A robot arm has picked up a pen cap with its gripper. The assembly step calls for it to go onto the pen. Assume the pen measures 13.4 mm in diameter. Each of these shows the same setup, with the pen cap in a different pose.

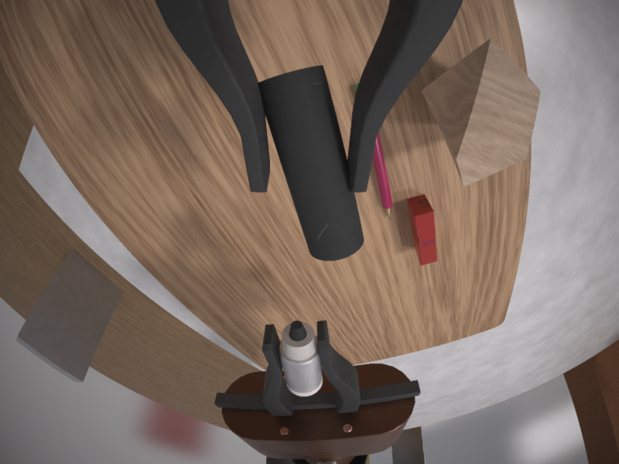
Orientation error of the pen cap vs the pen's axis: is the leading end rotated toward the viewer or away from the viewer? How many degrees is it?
Toward, 3 deg
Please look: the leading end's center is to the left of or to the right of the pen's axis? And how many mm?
Right, 14.3 mm

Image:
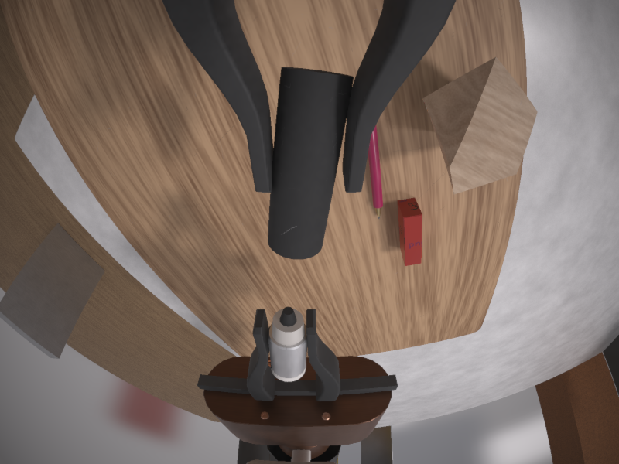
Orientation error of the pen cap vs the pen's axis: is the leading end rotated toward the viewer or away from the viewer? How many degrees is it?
Away, 1 deg
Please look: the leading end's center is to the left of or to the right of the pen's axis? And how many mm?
Right, 1.9 mm

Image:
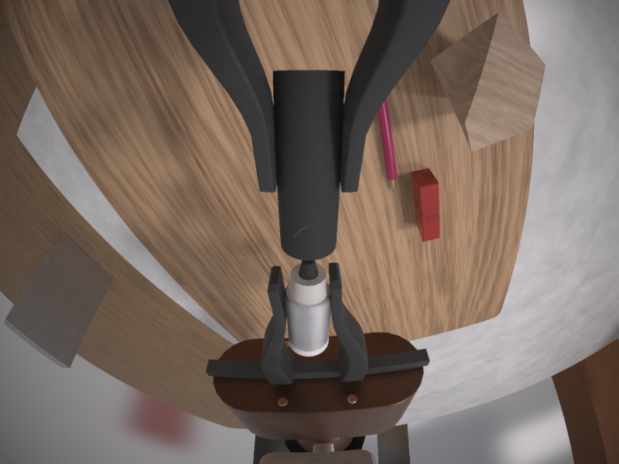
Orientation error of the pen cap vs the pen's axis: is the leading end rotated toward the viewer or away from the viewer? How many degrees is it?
0 deg
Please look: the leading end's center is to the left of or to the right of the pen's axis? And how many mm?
0.0 mm

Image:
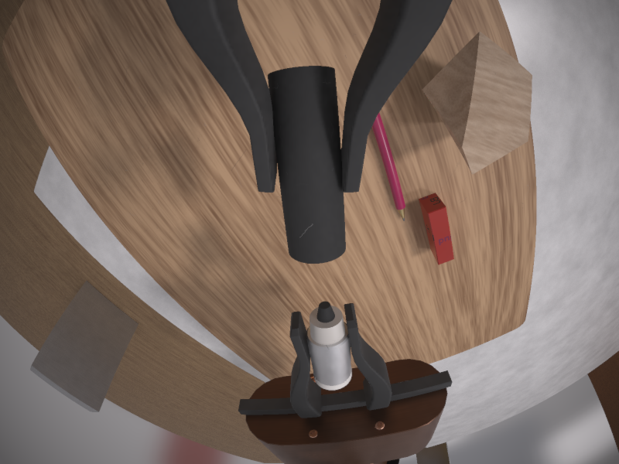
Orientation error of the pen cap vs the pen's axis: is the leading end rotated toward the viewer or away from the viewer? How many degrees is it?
Toward, 3 deg

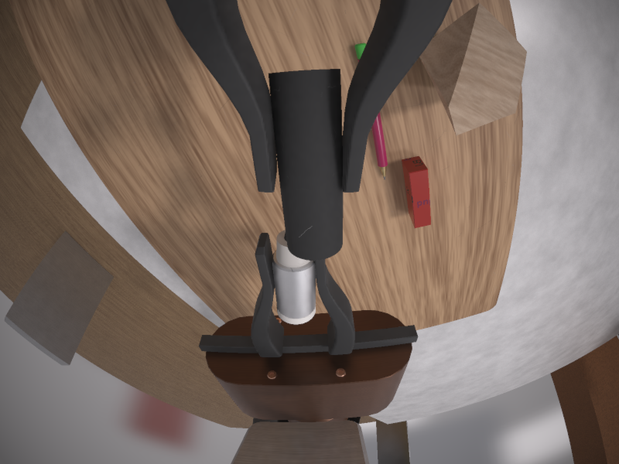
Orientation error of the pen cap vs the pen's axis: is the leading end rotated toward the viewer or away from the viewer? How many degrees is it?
0 deg
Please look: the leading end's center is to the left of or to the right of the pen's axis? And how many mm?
Right, 7.1 mm

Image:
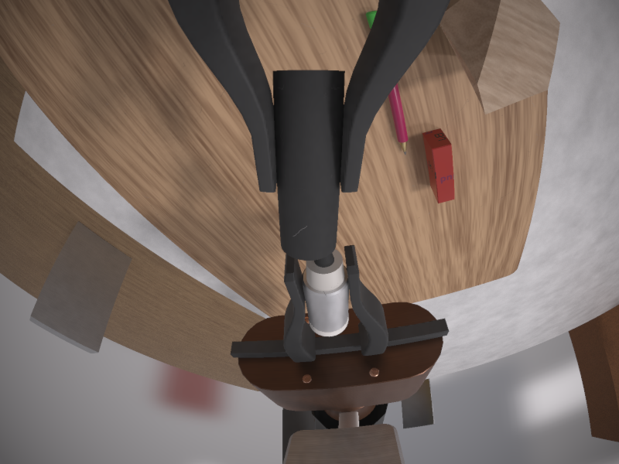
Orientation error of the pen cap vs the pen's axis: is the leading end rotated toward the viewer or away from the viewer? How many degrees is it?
Toward, 8 deg
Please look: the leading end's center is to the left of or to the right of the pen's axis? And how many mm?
Left, 4.4 mm

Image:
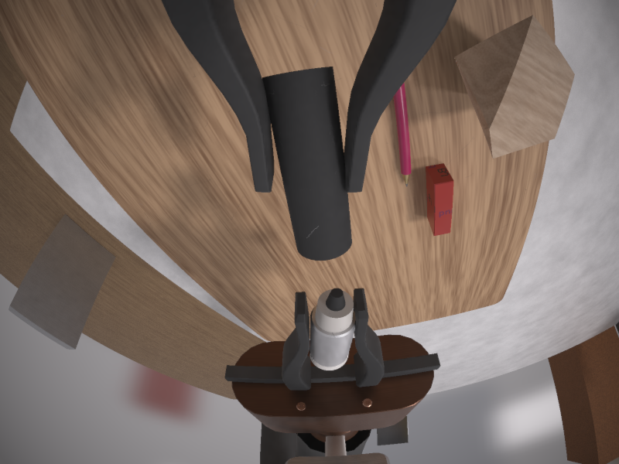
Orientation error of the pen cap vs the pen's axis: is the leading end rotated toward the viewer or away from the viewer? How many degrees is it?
Toward, 6 deg
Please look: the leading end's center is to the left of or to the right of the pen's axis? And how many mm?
Left, 5.2 mm
